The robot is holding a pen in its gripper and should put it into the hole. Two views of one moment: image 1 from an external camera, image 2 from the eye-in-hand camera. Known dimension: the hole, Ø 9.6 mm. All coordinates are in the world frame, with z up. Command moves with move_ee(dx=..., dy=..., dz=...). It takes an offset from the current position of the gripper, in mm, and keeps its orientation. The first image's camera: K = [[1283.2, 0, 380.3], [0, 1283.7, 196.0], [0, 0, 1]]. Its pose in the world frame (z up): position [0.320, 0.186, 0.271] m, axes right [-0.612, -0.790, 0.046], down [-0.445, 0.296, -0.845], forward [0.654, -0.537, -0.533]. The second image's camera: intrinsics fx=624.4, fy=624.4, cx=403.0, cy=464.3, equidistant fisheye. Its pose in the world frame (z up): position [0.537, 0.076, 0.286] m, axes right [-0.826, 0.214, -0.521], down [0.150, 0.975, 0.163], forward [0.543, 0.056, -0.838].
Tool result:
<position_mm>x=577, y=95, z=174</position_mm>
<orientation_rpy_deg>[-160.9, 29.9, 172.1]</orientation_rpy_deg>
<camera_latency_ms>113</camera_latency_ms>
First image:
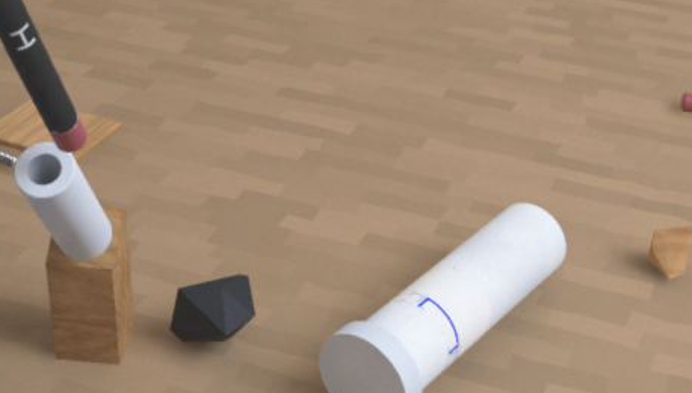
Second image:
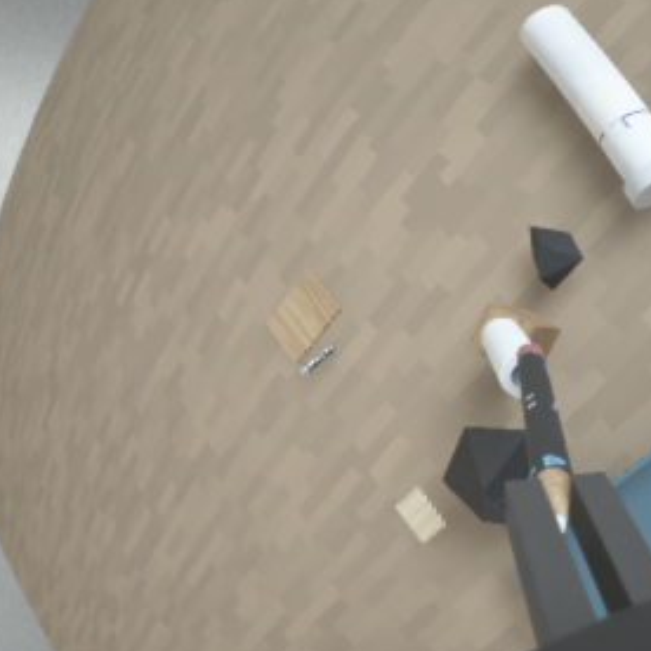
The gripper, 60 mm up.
move_ee(dx=0, dy=0, dz=60)
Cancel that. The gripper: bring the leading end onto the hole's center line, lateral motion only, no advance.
move_ee(dx=3, dy=9, dz=-3)
